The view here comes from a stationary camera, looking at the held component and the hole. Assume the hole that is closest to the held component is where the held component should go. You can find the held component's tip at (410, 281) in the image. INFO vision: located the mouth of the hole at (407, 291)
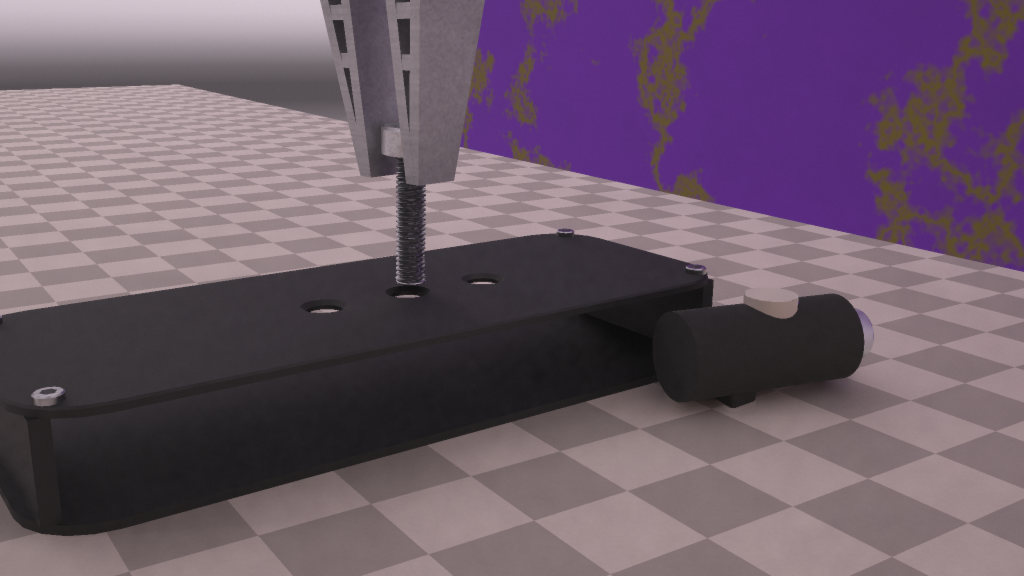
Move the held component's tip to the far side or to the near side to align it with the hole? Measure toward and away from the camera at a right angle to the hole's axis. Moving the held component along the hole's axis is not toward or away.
Near side
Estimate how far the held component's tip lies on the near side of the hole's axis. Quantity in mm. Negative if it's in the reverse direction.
-3.5
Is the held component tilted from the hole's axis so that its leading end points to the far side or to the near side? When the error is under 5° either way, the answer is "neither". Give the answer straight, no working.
neither
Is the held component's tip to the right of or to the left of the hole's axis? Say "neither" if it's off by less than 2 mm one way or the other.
neither
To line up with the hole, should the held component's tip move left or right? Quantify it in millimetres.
Left, 0.6 mm
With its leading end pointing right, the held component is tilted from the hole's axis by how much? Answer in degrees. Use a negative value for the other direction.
-1
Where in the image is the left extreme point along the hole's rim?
(390, 291)
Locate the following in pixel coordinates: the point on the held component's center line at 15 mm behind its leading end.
(410, 208)
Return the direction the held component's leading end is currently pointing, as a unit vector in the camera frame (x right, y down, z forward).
[-0.03, 0.96, 0.29]
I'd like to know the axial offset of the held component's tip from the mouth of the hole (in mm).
1.0 mm
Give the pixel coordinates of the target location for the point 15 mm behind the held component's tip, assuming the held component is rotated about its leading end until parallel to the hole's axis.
(409, 207)
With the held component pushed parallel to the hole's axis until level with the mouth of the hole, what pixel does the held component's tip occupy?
(410, 286)
